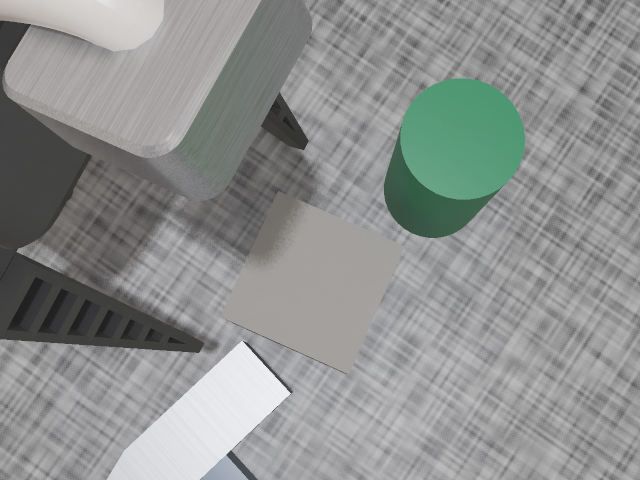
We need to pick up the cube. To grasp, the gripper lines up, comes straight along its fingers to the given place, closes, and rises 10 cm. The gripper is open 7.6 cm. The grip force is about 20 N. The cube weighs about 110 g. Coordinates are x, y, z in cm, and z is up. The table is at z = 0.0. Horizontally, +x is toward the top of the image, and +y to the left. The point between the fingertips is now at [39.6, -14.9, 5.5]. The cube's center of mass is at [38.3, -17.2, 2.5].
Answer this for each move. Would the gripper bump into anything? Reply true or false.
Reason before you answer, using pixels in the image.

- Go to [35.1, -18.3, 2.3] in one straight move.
Path of the gripper's tip: [247, 242] to [343, 370]
Height above the table: 5.5 cm to 2.3 cm
After 3.8 cm, a finger hits the cube at [359, 231].
Answer: true
